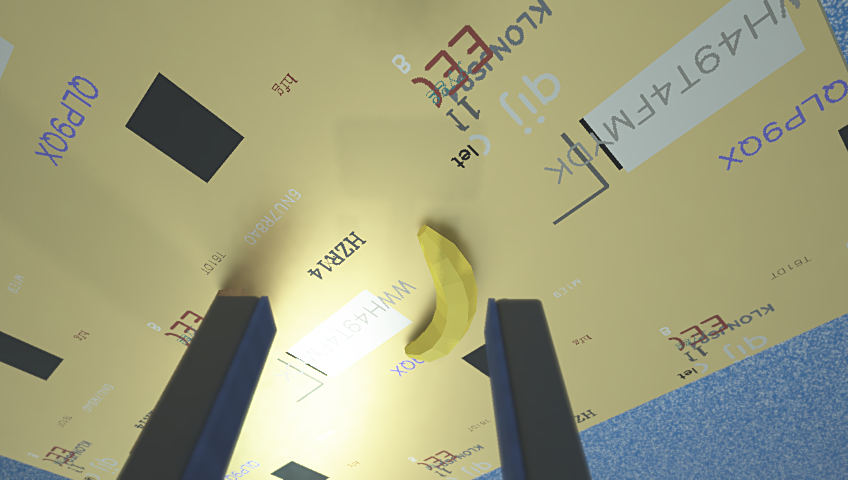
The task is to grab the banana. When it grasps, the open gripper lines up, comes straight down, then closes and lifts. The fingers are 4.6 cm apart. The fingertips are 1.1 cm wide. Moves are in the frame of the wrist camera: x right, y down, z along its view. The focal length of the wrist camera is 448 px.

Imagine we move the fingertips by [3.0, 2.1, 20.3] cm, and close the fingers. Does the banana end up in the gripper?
Yes

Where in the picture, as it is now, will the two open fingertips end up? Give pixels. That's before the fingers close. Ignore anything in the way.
[419, 295] and [488, 296]

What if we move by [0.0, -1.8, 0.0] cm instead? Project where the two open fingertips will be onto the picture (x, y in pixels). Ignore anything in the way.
[273, 230] and [485, 232]

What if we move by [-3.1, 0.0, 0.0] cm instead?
[129, 312] and [341, 315]
